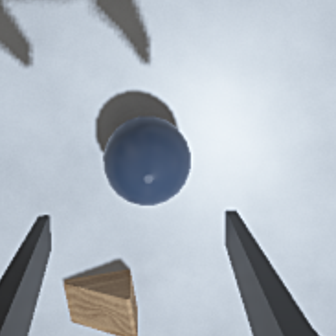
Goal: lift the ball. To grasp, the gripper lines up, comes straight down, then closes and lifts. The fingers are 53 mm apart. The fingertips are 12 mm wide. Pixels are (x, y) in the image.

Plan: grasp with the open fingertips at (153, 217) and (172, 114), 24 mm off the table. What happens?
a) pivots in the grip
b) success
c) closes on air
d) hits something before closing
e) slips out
b
